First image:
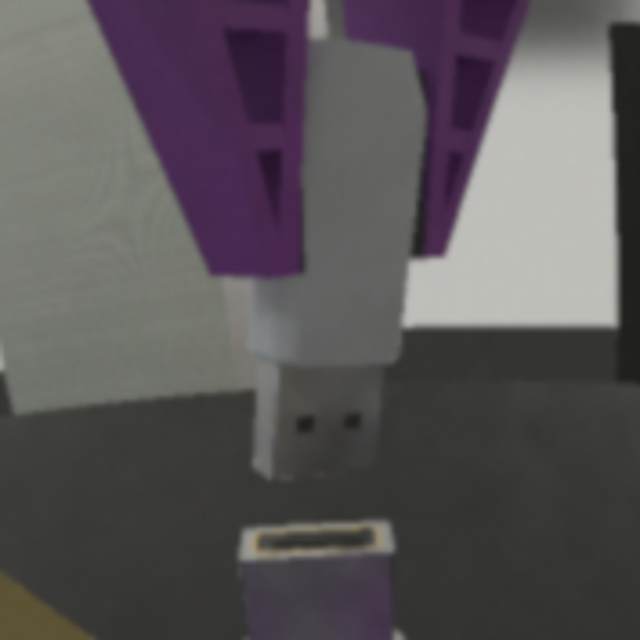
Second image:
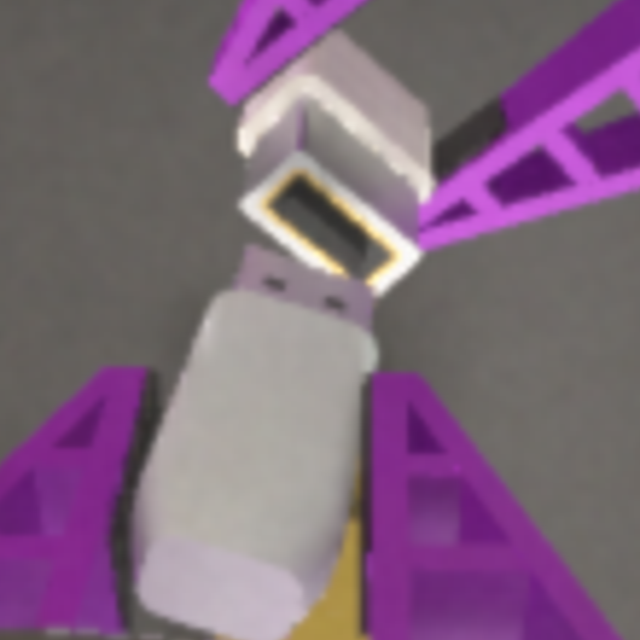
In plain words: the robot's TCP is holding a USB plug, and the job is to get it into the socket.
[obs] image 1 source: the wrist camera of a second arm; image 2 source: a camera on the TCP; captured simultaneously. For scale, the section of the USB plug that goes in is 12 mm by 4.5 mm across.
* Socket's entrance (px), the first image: [316, 539]
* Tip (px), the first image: [314, 469]
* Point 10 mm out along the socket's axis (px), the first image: [312, 447]
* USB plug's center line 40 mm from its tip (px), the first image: [349, 74]
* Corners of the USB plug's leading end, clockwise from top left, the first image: [252, 468], [355, 458], [376, 471], [270, 482]
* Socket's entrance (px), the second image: [331, 230]
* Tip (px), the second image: [306, 285]
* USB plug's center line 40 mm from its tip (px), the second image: [226, 565]
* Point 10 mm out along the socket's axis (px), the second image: [327, 286]
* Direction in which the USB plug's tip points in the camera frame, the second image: [0.10, -0.59, 0.80]
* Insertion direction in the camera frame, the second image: [0.02, -0.65, 0.76]
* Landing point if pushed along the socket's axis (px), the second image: [309, 248]
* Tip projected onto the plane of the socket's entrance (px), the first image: [317, 529]
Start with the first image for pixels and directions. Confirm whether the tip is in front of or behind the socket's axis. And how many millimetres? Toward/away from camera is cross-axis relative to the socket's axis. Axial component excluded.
Behind, 2.7 mm
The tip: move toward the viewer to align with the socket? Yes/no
Yes
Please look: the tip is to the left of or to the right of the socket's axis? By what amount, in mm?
Right, 0.2 mm
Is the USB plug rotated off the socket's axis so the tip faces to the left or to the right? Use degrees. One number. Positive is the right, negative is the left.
-6
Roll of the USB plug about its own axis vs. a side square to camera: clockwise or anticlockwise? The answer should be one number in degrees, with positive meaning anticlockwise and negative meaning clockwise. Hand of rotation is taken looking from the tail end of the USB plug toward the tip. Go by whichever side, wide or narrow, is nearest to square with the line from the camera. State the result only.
+28
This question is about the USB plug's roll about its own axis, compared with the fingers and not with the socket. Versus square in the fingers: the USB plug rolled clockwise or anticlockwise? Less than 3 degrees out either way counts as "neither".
Clockwise
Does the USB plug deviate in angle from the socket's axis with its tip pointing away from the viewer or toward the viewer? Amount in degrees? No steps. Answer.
0 degrees
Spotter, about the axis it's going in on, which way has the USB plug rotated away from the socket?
Counterclockwise
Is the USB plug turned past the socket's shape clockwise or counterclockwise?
counterclockwise
